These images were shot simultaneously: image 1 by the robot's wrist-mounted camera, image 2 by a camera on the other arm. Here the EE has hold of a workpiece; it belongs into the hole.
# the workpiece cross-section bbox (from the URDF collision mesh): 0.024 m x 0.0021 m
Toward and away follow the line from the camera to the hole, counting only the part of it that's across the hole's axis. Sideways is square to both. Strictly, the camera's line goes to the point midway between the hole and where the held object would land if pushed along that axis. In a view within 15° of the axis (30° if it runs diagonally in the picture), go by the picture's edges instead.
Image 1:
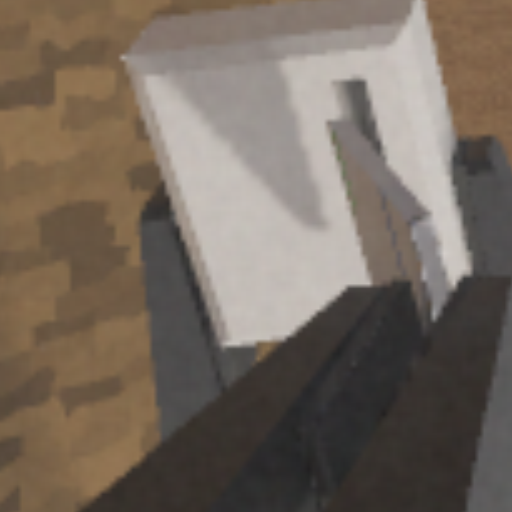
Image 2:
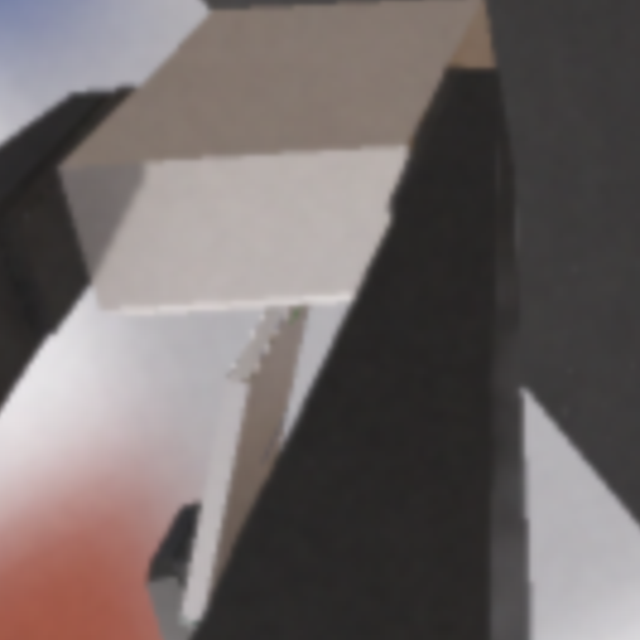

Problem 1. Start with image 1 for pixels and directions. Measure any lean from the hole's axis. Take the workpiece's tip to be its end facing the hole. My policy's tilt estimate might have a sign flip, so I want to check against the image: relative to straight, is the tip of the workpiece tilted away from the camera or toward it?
The tip is tilted away from the camera.

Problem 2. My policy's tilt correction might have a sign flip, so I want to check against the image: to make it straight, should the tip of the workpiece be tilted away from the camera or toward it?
The tip should be tilted toward the camera.

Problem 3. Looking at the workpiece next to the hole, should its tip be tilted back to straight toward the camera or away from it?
Its tip should be tilted back toward the camera.

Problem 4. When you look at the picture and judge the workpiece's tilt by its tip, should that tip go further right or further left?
The tip should go further right.

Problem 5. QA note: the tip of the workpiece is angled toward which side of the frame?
Left
